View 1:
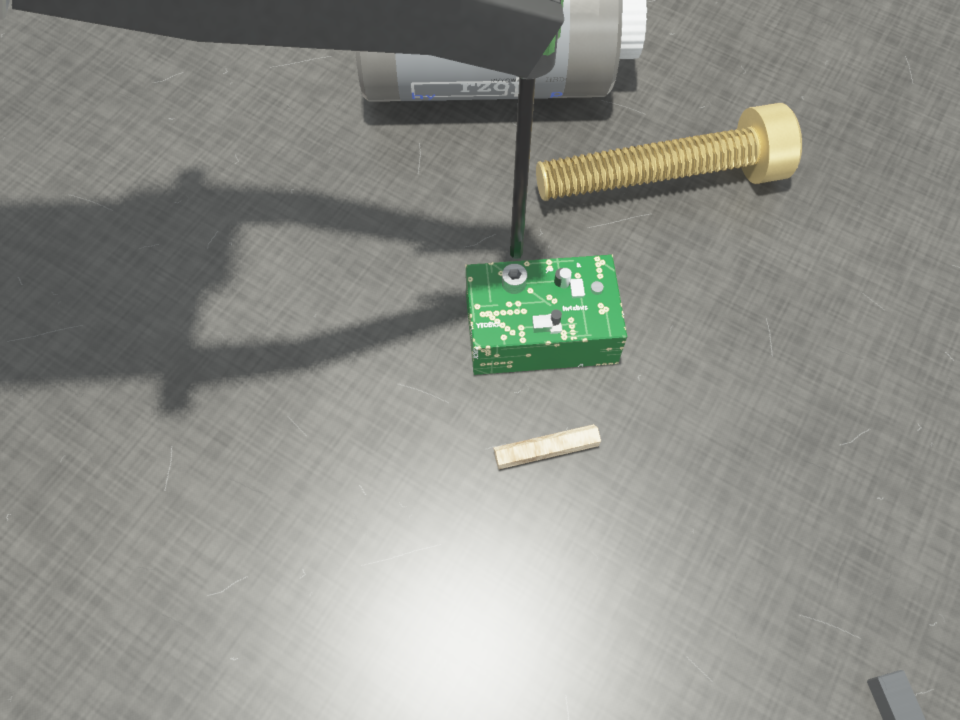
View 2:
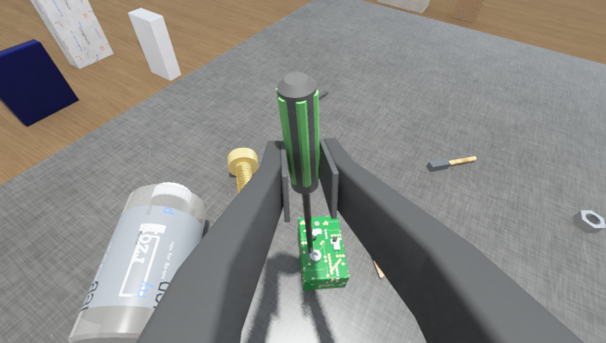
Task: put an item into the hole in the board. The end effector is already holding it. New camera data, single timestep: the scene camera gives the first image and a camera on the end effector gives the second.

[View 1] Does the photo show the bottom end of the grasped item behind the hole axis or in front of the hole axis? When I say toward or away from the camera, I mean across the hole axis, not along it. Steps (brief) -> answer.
View 1: tip at [516, 254], hole at [514, 274]
View 2: tip at [310, 251], hole at [315, 255]
Let g be the gap along the axis, d the offset away from view 1's camera, and s the offset to the right in view 1
s ≈ -0.1 mm
In view 1 it looks 6.8 mm out along the axis: 0.52 g + 0.85 d = 6.8
In view 2 it looks -4.1 mm across the axis (right is positive): -0.99 d - 0.11 s = -4.1
Solving: g = 6.3 mm, d = 4.2 mm
So: behind
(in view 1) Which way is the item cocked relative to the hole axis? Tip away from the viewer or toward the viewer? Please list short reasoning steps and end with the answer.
If it were straight, the item would be seen about 33° from end-on
It's seen about 38° from end-on
Its back end leans 38 - 33 = 5° away from the viewer, so its tip points toward the viewer
So: toward
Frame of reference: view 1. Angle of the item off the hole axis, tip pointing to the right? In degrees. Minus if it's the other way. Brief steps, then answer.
Tip at [516, 254]
50 mm back along its center line: [522, 152]
If it were straight, that would be at [523, 164]
The difference has a component of 2.4 px to the left
At about 3.32 px/mm, that's 2.4 / 3.32 = 0.7 mm
Its back end leans asin(0.7 / 50) = 1° that way, so its tip points to the right
So: 1
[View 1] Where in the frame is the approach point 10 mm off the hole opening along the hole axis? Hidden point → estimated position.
[515, 259]
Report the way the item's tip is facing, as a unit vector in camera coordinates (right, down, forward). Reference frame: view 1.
[-0.02, 0.53, 0.85]
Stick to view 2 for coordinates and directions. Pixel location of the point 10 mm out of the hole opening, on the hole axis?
[316, 249]
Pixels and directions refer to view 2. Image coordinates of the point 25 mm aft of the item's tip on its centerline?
[309, 235]
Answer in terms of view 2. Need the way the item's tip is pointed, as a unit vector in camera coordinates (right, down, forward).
[0.06, 0.64, 0.77]
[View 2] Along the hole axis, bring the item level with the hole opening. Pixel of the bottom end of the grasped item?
[310, 254]
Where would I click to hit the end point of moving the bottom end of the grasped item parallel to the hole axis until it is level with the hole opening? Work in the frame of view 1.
[515, 264]
